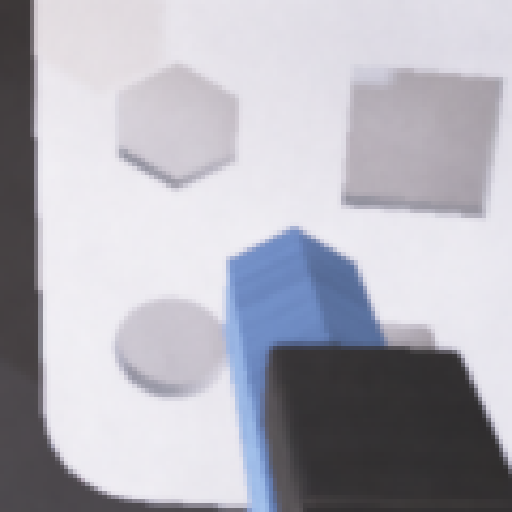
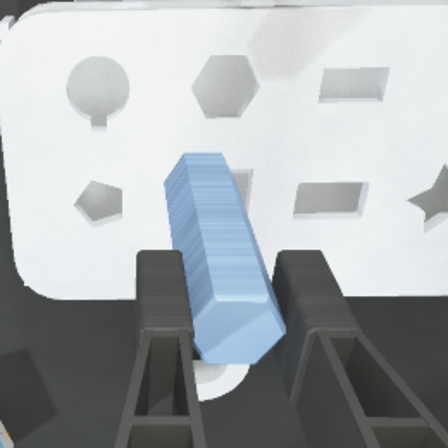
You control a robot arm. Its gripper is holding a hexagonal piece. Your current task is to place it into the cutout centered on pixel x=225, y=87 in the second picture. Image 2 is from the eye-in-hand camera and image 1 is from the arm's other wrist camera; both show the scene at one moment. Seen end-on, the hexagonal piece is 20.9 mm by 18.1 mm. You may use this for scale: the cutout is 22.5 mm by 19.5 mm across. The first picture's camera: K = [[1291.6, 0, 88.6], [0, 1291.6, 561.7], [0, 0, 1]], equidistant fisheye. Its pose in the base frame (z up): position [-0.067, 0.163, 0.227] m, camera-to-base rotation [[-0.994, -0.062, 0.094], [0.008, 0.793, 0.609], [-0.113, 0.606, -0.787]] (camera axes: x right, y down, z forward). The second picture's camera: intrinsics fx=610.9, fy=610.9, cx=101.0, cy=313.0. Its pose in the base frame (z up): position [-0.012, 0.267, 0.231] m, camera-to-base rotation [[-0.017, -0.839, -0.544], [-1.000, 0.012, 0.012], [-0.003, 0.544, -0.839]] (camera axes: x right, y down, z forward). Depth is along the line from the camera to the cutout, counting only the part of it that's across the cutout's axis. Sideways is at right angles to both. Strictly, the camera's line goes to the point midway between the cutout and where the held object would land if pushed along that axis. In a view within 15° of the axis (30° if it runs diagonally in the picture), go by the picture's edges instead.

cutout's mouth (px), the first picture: x=177, y=127
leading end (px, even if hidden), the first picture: x=288, y=290
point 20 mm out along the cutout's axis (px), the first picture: x=170, y=169
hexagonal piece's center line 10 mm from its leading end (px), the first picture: x=297, y=324
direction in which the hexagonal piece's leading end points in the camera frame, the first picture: [0.02, -0.62, 0.78]
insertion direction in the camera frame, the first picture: [0.11, -0.61, 0.79]
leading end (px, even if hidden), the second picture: x=199, y=180
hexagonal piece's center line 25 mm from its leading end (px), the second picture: x=210, y=225
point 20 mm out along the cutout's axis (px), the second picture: x=237, y=103
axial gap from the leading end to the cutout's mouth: 35.2 mm
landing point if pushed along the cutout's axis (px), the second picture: x=185, y=143
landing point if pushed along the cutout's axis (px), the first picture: x=283, y=199

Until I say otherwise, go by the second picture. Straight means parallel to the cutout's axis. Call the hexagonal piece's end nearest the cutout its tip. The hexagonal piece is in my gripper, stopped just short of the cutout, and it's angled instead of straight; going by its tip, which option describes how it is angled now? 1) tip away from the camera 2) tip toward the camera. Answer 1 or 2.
2

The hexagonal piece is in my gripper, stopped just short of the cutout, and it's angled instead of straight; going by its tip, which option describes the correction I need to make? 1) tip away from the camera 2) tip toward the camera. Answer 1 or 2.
1

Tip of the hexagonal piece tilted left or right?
Right

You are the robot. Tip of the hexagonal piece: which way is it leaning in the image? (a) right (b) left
a

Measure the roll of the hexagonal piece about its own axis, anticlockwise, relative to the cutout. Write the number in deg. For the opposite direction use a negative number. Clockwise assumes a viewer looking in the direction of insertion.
0

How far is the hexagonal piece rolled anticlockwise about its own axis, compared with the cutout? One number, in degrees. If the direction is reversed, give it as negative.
0

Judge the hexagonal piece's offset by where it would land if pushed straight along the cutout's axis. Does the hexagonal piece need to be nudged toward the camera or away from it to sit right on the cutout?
Toward it

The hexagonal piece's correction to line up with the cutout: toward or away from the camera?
Toward
